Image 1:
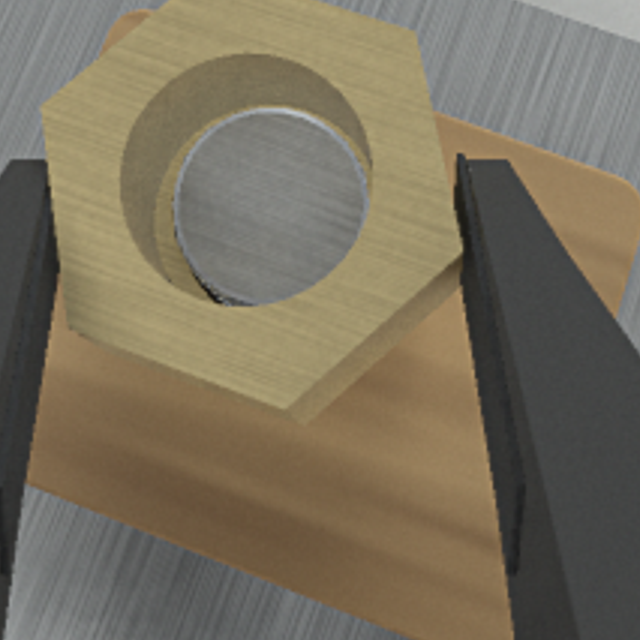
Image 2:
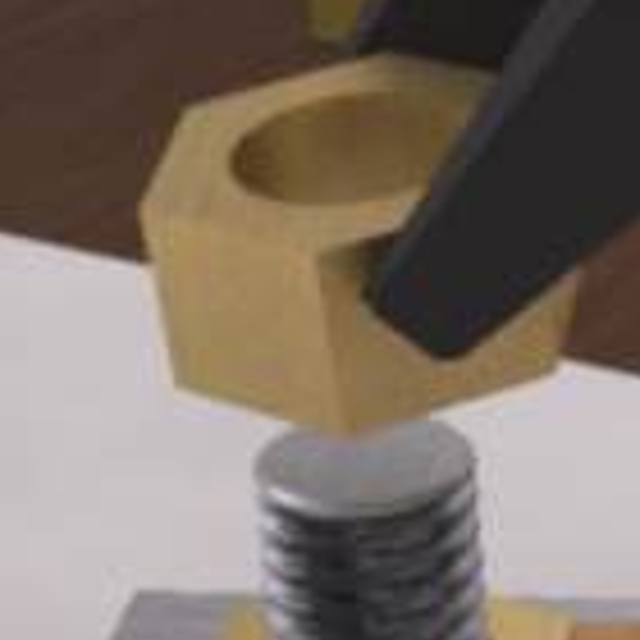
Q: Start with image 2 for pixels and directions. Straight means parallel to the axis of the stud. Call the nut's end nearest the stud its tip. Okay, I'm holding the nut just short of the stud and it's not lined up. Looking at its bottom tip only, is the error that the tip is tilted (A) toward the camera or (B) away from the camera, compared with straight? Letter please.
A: B
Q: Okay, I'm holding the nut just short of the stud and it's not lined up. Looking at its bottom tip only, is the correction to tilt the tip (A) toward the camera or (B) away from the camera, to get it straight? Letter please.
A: A
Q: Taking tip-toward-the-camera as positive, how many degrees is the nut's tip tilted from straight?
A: -5 degrees
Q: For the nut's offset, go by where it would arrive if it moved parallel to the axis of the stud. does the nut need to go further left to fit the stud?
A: yes
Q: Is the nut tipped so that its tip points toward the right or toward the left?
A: Its tip points toward the right.
